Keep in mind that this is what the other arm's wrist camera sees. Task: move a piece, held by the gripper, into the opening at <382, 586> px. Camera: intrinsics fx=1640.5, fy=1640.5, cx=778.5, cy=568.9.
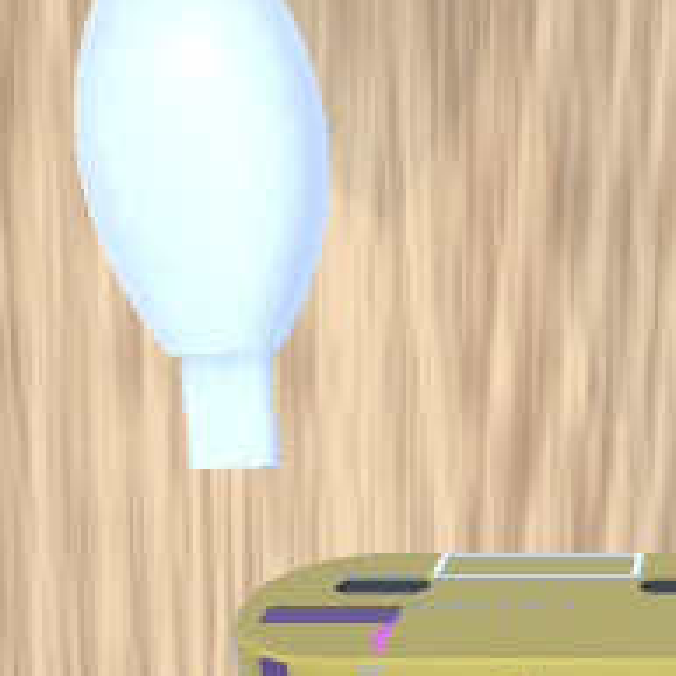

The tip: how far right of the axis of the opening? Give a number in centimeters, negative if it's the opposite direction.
-0.84
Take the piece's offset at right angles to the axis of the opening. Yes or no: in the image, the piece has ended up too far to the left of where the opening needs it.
Yes
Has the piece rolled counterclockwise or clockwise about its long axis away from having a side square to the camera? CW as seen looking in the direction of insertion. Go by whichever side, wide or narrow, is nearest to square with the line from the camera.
clockwise
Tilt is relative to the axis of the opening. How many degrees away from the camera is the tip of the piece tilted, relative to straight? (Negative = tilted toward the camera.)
-14°
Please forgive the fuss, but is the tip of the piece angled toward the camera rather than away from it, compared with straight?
Yes
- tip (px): (234, 467)
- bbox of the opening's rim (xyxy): [334, 579, 430, 593]
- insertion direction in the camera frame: [0.00, 0.93, 0.37]
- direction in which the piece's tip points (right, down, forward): [0.05, 0.99, 0.14]
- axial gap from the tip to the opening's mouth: 0.85 cm
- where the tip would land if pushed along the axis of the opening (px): (250, 590)
